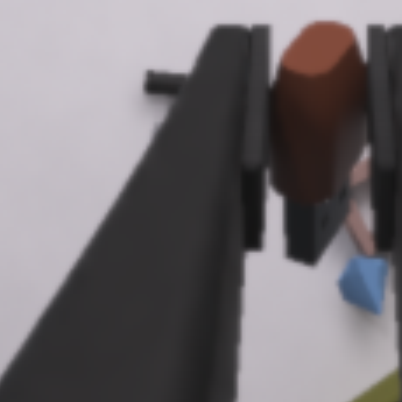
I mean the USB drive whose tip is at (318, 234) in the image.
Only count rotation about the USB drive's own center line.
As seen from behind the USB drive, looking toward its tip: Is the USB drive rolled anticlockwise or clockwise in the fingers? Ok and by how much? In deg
26 degrees clockwise
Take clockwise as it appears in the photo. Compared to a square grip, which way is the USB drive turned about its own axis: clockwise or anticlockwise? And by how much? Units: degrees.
26 degrees clockwise
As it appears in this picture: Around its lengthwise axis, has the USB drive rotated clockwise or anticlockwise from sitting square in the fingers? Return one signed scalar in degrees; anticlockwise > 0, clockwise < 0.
-26
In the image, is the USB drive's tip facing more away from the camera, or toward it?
away
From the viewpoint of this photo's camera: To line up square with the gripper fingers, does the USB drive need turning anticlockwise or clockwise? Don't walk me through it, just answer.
anticlockwise
